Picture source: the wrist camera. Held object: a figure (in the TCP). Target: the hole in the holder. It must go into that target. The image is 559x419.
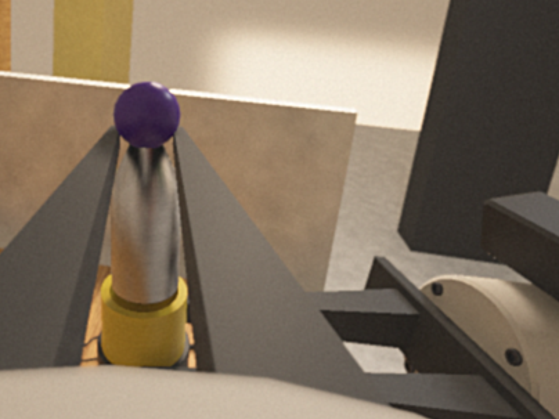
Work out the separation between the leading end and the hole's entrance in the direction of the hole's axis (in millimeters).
3.6 mm

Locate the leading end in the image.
(145, 282)

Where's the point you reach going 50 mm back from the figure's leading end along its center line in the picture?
(146, 121)

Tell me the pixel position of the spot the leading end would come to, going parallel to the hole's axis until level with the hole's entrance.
(144, 293)

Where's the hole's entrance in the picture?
(144, 289)

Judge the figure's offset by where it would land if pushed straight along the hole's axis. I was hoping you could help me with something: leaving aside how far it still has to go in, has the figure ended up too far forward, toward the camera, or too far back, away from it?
forward

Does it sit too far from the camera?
No.

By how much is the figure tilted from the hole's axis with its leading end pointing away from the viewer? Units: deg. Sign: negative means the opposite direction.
0

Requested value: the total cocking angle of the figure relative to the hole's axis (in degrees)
0 degrees
